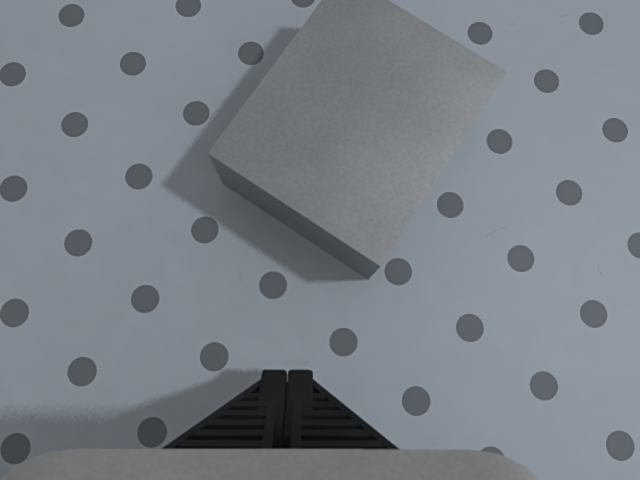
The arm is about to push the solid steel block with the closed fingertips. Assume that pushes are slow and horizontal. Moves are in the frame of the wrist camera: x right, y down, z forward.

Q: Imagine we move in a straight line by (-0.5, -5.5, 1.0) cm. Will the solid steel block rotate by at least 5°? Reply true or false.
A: true
